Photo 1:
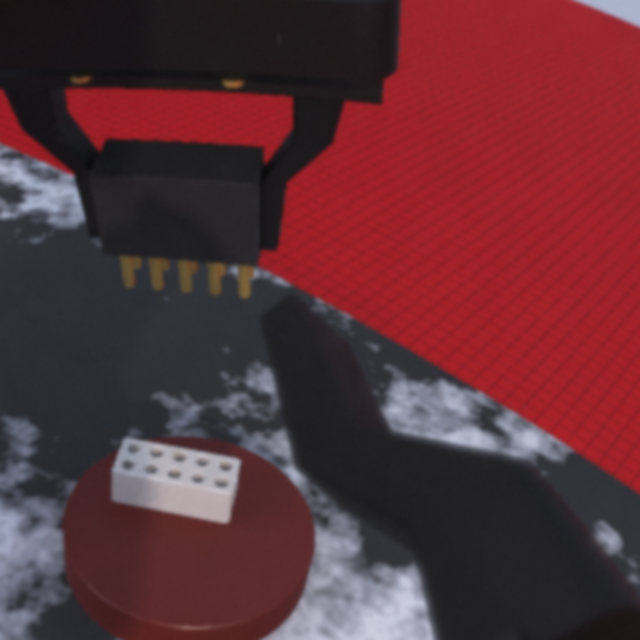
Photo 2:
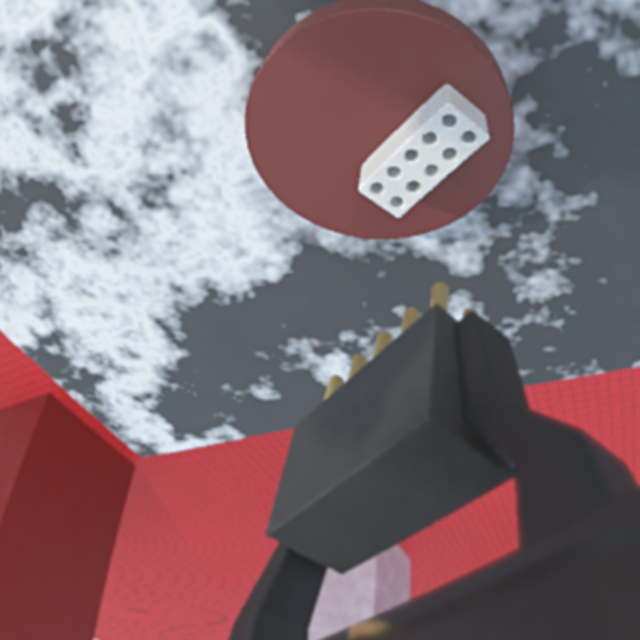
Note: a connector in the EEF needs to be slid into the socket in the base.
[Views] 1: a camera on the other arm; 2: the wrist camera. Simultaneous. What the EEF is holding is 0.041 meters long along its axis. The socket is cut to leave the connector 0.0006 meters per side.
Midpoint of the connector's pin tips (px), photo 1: (189, 279)
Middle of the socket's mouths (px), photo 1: (177, 464)
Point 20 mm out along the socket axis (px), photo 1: (180, 420)
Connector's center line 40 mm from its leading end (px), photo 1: (177, 161)
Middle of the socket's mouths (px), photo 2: (421, 163)
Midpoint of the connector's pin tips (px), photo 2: (399, 348)
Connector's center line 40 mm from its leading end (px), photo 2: (378, 507)
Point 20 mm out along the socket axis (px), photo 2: (421, 199)
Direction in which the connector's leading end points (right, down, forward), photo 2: [0.08, -0.72, 0.69]
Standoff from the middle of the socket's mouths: 78.5 mm
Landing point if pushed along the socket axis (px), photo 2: (407, 156)
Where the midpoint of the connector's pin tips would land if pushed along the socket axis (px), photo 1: (176, 475)
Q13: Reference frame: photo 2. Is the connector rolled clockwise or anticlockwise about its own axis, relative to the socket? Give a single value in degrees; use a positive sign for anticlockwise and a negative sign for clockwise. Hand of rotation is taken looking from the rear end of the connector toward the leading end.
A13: 0
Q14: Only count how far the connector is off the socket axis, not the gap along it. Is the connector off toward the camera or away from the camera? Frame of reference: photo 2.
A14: toward the camera
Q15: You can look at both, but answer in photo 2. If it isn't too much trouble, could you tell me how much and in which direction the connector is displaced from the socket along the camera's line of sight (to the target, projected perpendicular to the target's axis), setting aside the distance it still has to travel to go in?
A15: 2.6 mm toward the camera
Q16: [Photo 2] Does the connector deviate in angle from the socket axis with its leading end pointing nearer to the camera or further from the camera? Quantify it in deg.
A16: Further, 10 degrees
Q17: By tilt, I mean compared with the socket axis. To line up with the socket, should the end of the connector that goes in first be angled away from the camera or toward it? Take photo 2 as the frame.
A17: toward
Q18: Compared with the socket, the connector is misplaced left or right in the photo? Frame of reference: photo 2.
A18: Left
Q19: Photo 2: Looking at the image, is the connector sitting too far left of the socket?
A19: Yes
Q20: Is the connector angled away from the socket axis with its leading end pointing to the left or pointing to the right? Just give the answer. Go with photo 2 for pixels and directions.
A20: Right
